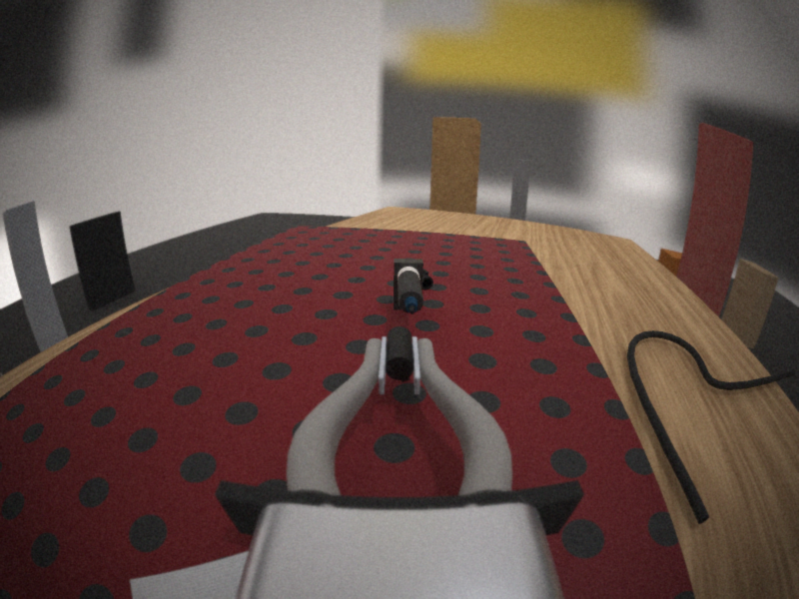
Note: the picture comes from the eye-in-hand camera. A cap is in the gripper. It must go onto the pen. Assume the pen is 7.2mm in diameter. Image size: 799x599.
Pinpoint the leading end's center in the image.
[399, 336]
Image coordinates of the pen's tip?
[412, 312]
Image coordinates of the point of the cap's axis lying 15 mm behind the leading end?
[399, 352]
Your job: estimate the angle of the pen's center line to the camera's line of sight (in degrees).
26
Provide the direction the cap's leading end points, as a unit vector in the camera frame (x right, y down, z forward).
[0.00, -0.40, 0.92]
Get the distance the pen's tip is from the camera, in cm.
18.6 cm
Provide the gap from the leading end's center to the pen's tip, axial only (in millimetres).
19
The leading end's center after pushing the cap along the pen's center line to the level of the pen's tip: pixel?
[399, 319]
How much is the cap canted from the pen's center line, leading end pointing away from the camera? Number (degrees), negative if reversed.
0
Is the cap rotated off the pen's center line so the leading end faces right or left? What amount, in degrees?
1° right
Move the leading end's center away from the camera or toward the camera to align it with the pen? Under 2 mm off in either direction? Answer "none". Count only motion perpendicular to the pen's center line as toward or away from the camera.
Toward
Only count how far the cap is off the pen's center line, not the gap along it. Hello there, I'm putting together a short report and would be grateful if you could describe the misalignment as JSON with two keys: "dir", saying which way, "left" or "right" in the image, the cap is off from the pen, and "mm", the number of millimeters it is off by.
{"dir": "left", "mm": 8}
